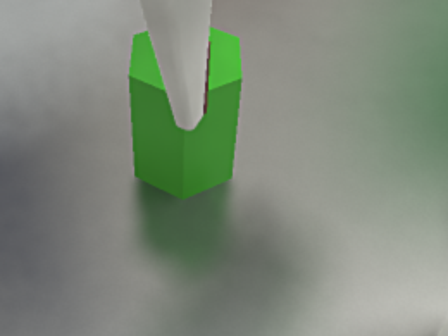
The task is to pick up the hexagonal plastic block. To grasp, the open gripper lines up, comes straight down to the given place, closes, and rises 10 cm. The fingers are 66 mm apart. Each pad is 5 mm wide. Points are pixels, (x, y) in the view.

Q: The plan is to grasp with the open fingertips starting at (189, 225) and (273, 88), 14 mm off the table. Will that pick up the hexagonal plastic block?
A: No
